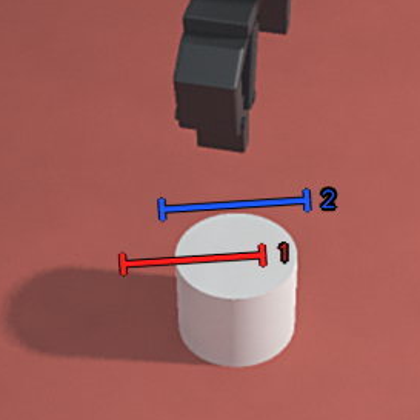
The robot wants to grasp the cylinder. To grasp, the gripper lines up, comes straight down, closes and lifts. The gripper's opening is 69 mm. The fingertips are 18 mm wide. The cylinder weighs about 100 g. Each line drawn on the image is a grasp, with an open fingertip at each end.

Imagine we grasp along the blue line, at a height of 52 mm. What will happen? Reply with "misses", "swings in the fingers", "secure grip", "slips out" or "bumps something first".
misses
